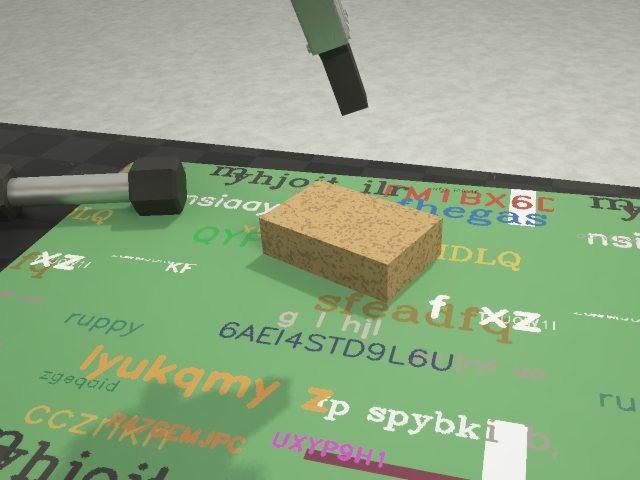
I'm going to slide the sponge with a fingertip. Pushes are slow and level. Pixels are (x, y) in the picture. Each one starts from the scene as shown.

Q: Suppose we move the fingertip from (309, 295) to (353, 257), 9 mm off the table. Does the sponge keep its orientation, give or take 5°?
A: No.

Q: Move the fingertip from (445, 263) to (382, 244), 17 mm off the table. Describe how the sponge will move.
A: It slides along with almost no turn.

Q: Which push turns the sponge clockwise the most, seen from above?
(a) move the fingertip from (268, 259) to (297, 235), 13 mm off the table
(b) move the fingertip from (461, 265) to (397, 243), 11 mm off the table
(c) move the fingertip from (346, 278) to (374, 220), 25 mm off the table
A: (a)
